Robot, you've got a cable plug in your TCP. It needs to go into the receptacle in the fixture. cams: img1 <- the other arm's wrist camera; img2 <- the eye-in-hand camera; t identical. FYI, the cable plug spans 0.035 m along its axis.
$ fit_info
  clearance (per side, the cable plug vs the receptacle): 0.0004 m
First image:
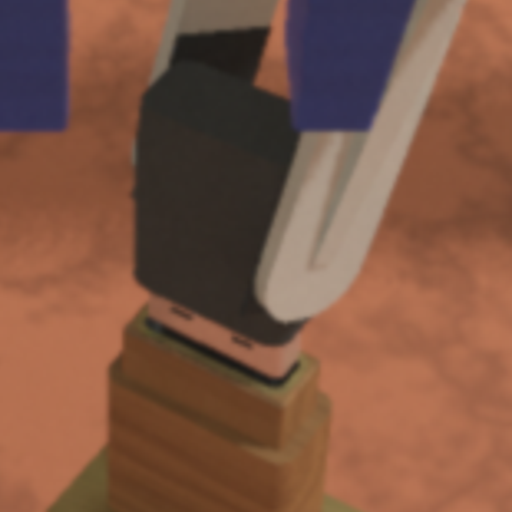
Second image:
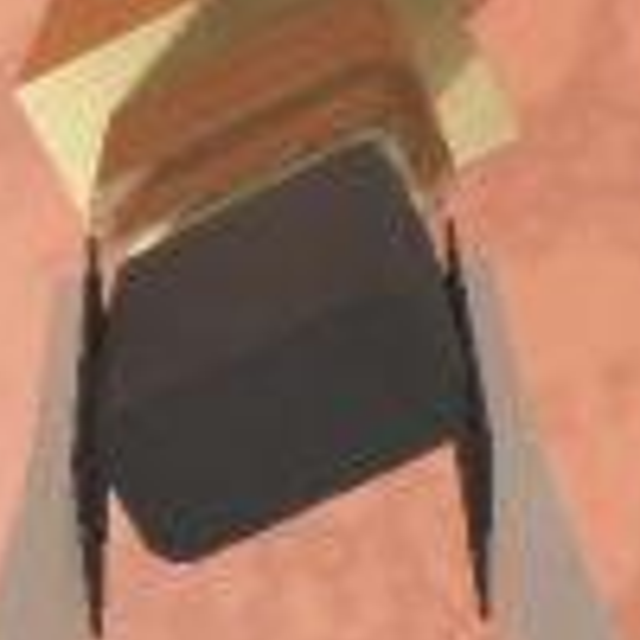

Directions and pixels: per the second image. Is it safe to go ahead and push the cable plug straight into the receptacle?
Yes. It's lined up and straight, so slide it straight in.

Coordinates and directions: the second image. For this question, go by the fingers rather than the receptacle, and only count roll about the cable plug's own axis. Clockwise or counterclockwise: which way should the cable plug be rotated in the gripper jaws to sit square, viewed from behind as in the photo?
Clockwise

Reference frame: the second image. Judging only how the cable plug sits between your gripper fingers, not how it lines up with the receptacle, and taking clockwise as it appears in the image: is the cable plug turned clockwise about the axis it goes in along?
No

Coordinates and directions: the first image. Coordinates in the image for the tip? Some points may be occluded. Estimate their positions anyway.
(222, 333)

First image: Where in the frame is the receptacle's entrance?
(221, 342)

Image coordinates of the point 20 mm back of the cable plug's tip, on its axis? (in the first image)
(229, 212)

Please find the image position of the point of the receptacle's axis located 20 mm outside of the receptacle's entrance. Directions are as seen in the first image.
(227, 222)

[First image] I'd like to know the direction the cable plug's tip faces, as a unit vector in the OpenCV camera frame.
[-0.01, 0.81, 0.59]

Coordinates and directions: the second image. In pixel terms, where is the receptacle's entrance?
(275, 229)

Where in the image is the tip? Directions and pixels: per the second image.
(272, 237)

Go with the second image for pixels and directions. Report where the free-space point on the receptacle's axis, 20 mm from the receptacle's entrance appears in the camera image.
(280, 325)

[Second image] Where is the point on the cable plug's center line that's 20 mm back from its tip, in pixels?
(276, 335)

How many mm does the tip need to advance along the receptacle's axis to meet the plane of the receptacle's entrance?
2 mm

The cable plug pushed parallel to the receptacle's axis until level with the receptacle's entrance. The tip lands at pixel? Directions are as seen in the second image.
(271, 229)

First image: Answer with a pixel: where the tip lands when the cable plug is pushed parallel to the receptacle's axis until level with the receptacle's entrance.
(222, 344)
